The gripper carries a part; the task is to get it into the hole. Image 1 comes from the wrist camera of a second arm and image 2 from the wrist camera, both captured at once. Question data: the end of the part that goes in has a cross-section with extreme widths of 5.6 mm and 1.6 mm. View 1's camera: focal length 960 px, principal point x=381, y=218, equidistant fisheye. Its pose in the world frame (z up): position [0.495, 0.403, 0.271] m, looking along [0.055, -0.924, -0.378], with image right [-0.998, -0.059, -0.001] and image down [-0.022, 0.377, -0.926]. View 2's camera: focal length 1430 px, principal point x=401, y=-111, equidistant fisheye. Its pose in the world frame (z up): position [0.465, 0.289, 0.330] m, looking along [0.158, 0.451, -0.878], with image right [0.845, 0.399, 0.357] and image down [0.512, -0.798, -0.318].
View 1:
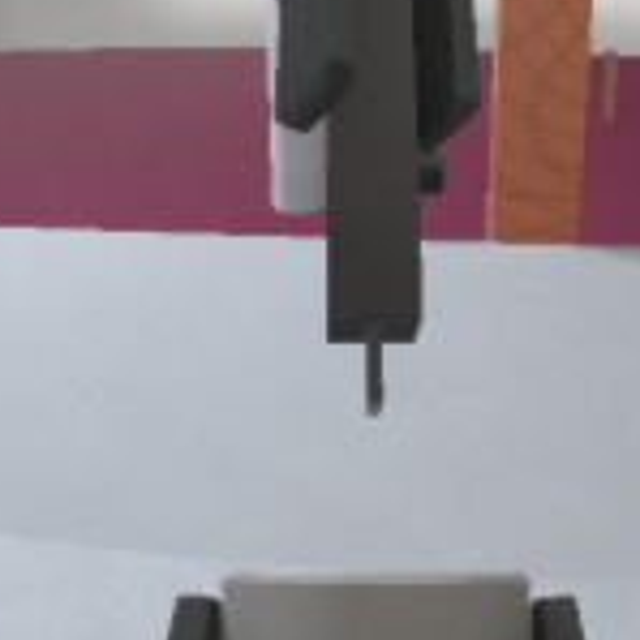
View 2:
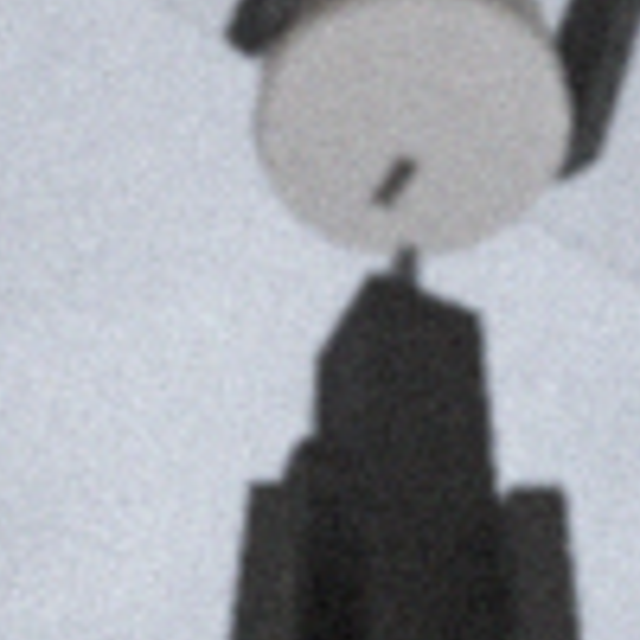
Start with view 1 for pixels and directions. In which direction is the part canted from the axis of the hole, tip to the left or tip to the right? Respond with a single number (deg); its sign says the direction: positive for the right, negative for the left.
1

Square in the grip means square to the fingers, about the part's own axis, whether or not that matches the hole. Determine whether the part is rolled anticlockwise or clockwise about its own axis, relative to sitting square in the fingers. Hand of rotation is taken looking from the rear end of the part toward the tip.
clockwise

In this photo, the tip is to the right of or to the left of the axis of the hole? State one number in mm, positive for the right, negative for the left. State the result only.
1.1

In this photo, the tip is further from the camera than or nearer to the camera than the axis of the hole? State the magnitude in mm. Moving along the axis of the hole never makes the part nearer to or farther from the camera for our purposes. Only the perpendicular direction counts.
nearer, 1.7 mm

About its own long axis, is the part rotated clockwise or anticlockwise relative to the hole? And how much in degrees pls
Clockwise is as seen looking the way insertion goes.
Hard to tell from this view: probably between 20° clockwise and 10° anticlockwise. A closer look or another angle would help.

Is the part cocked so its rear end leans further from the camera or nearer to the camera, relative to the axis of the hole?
further
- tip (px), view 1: x=374, y=410
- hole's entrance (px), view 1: x=364, y=574
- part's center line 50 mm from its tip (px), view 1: x=368, y=20
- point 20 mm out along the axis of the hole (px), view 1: x=364, y=390
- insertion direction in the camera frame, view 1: [0.00, 0.93, -0.36]
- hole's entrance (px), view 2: x=394, y=182
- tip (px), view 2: x=396, y=267
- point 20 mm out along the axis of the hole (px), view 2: x=398, y=303
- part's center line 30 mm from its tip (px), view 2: x=401, y=523
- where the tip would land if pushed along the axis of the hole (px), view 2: x=393, y=165
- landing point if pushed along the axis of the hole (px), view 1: x=374, y=574

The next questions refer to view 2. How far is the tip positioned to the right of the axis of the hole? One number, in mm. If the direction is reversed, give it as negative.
-0.1

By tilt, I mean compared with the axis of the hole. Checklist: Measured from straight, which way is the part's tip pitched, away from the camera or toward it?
The tip is pitched 3° toward the camera.

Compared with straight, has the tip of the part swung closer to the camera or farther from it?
closer
